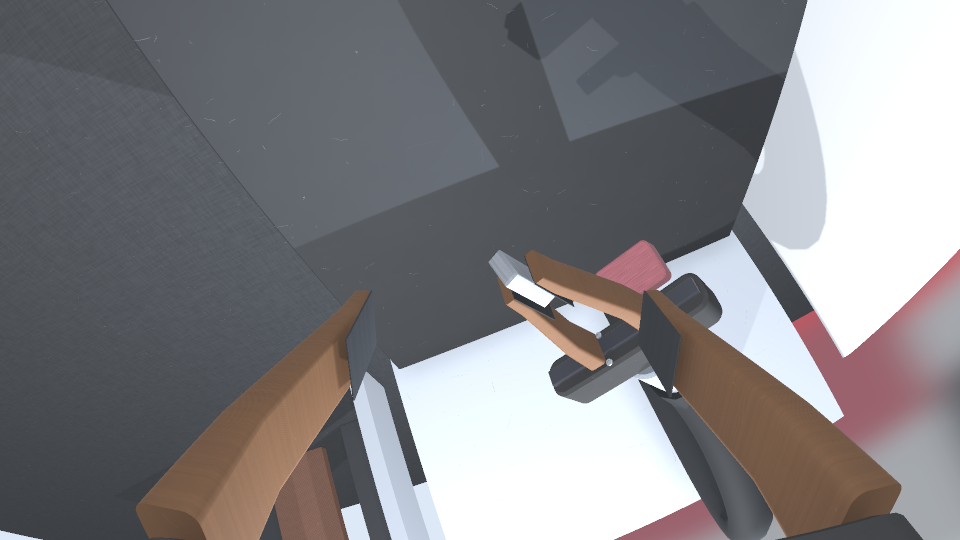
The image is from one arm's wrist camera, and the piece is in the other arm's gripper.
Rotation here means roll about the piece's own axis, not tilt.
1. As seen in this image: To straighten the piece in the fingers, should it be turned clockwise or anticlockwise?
clockwise

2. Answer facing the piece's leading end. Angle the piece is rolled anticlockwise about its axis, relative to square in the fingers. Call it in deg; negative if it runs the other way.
15.1
